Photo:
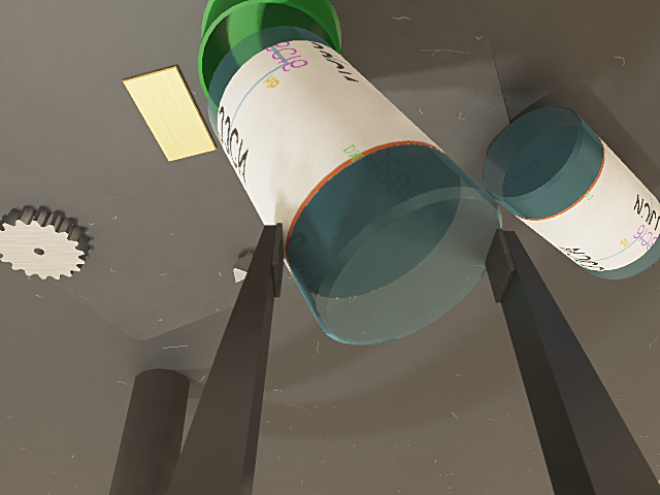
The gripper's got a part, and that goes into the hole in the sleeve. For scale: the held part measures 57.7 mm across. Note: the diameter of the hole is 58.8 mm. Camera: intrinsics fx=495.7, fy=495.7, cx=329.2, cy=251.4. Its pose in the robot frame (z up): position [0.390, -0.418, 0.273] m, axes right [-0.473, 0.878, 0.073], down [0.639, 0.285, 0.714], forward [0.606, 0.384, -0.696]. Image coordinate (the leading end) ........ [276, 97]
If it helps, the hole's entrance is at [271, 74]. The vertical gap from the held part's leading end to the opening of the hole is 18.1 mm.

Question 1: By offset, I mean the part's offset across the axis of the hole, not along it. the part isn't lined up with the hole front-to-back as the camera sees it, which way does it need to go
forward, toward the camera
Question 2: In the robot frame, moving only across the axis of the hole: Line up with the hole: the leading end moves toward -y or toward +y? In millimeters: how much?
2.2 mm -y
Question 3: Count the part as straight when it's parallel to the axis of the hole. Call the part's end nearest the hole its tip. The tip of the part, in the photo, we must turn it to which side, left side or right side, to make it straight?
right
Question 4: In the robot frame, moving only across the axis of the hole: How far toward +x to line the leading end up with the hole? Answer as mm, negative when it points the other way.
0.1
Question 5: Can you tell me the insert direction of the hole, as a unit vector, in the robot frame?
[0.00, 0.00, -1.00]
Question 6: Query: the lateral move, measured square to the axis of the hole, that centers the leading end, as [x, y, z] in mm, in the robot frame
[0.1, -2.2, 0.0]
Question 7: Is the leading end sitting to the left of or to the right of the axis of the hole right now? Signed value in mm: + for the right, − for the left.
2.1
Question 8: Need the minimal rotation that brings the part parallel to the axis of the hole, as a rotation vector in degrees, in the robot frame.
[18, 9, 0]
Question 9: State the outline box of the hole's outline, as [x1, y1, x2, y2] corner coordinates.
[202, 2, 339, 134]
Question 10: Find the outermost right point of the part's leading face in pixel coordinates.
[335, 89]
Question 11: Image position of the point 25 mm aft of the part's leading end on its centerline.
[300, 127]
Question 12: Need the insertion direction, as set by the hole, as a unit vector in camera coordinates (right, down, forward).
[-0.07, -0.71, 0.70]
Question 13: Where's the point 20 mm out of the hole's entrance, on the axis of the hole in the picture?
[271, 97]
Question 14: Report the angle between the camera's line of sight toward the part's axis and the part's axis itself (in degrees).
33
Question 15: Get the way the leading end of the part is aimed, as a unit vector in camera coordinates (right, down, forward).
[-0.42, -0.65, 0.63]
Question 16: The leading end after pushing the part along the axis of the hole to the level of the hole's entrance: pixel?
[276, 76]
